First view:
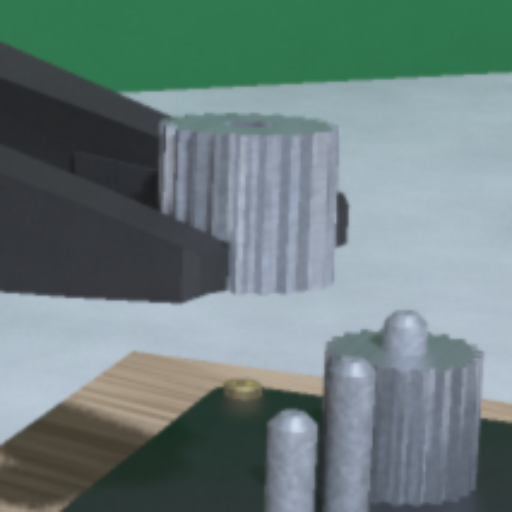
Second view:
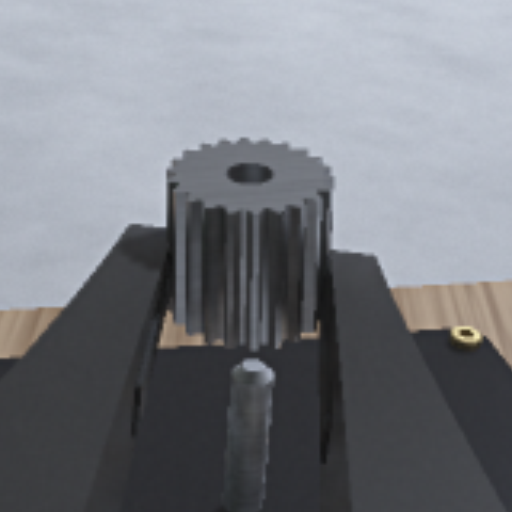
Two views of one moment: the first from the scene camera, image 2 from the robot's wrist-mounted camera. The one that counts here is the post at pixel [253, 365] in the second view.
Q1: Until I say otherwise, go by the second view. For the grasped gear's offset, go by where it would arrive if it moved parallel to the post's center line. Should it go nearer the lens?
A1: No
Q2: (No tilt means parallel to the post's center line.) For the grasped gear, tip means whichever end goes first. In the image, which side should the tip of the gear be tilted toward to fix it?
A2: Left
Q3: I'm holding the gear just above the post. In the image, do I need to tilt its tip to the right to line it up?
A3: No
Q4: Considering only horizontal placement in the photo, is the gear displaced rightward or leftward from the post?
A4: It's displaced leftward.
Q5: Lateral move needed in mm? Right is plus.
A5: 1.6 mm
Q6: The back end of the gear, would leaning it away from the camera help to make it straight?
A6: Yes
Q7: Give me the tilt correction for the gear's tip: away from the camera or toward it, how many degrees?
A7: Toward the camera, 3°
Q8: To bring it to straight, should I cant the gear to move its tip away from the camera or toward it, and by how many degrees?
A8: Tip toward the camera, 3°
